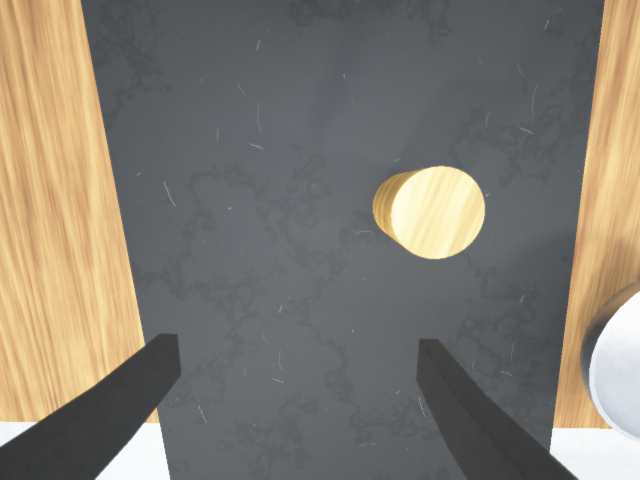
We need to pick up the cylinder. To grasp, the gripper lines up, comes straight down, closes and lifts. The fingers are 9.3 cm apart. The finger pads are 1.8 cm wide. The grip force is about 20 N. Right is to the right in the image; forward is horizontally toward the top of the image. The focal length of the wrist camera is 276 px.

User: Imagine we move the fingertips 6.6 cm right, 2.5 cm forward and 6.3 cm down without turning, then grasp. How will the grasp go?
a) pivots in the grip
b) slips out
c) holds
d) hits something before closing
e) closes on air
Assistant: b
